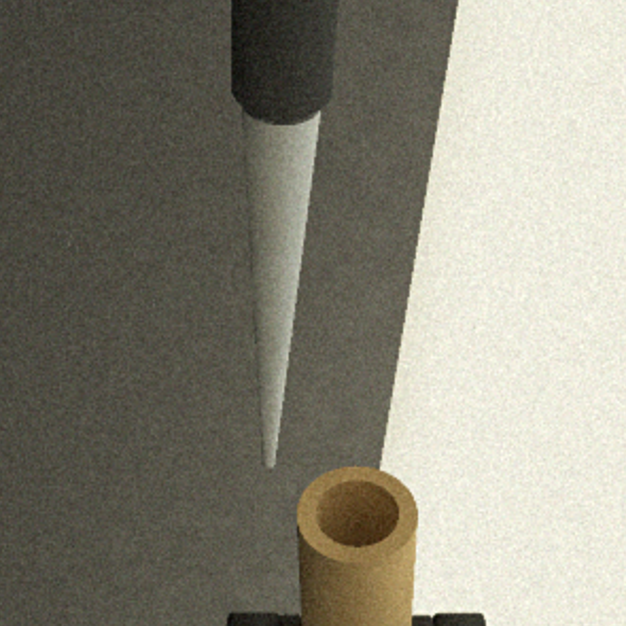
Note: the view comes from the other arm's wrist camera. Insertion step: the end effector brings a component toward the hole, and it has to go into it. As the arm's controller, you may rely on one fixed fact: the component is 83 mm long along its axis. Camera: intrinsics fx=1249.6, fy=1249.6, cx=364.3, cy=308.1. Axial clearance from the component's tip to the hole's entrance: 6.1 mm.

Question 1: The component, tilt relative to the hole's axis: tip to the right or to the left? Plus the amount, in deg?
left, 4 degrees
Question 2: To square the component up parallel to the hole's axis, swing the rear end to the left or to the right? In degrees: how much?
left, 4 degrees
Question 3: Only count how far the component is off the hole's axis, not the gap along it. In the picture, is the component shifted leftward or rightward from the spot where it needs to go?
It's shifted leftward.
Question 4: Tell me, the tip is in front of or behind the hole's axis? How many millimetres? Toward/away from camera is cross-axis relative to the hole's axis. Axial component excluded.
behind, 0.6 mm
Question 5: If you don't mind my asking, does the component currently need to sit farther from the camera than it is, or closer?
closer
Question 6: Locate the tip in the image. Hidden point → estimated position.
x=268, y=463
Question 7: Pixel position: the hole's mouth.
x=357, y=512
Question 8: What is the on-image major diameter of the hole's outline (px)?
84 px
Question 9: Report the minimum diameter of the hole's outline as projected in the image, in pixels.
66 px
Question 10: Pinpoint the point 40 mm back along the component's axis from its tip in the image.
x=283, y=29
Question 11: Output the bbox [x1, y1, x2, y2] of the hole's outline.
[315, 480, 399, 547]
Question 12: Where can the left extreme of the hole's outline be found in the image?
x=315, y=514
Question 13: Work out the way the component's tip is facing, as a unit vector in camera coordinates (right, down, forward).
[-0.08, 0.74, 0.67]
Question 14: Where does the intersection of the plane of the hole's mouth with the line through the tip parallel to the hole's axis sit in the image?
x=271, y=510
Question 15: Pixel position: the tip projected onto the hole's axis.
x=357, y=466
